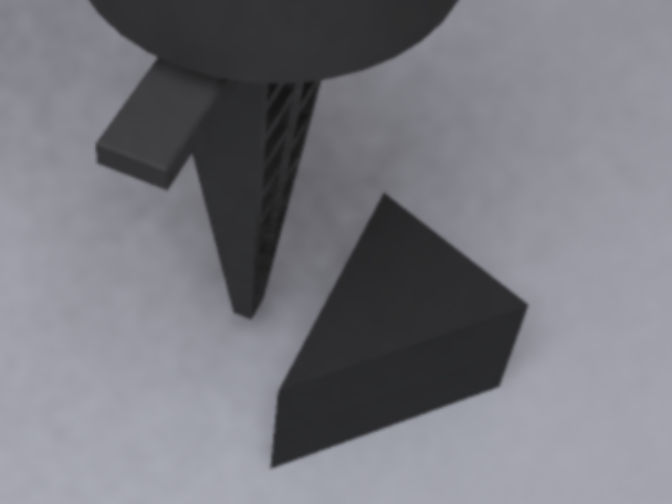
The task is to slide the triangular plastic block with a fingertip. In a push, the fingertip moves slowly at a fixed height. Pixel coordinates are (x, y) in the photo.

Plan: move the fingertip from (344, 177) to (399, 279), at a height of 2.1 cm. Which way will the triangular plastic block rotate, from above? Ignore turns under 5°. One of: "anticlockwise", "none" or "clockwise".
clockwise
